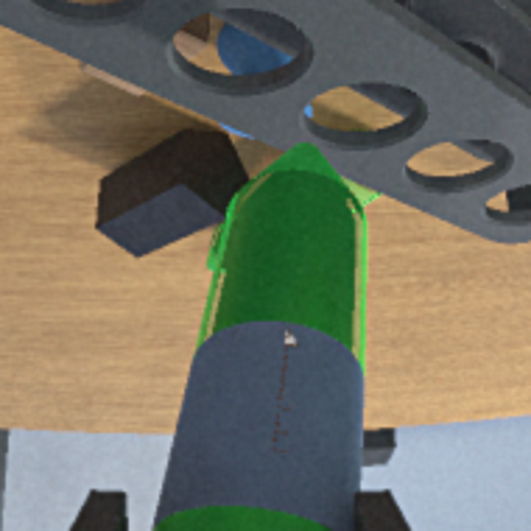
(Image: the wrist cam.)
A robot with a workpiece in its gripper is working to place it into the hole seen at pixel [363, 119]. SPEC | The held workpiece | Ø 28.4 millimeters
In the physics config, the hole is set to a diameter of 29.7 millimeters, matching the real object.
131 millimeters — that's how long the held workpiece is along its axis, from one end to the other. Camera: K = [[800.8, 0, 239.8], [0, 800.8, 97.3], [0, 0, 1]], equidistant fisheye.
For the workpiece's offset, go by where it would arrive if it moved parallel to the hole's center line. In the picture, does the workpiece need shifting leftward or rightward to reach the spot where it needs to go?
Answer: It needs shifting rightward.
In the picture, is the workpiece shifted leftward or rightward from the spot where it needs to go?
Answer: It's shifted leftward.
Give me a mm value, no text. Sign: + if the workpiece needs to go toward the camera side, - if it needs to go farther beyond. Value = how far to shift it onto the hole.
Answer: -9.5
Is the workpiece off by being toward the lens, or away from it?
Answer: Toward the lens, 9.5 mm.
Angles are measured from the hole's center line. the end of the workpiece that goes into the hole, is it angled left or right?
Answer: right
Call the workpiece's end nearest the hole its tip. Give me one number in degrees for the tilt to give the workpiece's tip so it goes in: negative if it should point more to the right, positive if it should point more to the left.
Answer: +4.1°
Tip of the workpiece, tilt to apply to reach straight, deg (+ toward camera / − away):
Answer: 26.9°
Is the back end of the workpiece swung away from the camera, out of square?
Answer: No
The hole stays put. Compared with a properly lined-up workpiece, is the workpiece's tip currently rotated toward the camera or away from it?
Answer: The tip is rotated 26.9° away from the camera.
